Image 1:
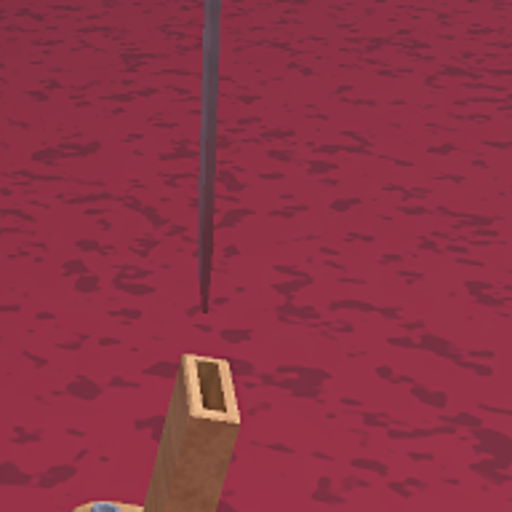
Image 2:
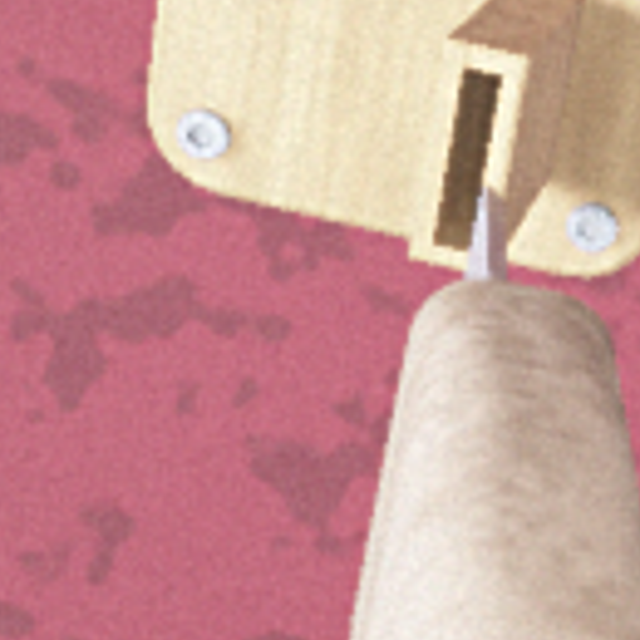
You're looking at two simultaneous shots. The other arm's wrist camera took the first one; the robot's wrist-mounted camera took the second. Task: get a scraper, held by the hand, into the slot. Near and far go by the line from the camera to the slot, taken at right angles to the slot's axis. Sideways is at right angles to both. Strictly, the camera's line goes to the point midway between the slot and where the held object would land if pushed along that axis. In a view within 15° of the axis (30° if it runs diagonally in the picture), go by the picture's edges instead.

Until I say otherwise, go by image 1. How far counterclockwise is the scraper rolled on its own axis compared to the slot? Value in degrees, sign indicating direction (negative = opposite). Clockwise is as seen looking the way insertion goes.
-1.4
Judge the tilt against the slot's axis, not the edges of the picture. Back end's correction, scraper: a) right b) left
a
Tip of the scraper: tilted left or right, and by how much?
Right by 11.1°
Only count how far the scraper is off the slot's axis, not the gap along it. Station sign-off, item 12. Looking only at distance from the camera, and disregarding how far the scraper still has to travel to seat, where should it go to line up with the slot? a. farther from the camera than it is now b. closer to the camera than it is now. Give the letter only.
b
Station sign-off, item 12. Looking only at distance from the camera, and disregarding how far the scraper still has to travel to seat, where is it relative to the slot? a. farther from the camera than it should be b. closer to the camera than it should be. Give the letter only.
a
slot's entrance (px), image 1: x=210, y=385
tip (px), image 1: x=203, y=297
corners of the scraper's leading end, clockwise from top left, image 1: x=199, y=283, x=203, y=283, x=207, y=313, x=202, y=313
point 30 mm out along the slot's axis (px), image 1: x=270, y=160
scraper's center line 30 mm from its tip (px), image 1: x=210, y=60
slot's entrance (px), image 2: x=467, y=161
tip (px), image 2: x=475, y=246
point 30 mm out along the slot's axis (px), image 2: x=369, y=284
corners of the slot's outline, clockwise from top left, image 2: x=462, y=65, x=503, y=75, x=471, y=253, x=431, y=244
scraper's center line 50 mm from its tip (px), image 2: x=483, y=570
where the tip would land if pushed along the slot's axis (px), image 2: x=502, y=205
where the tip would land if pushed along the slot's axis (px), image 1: x=184, y=371
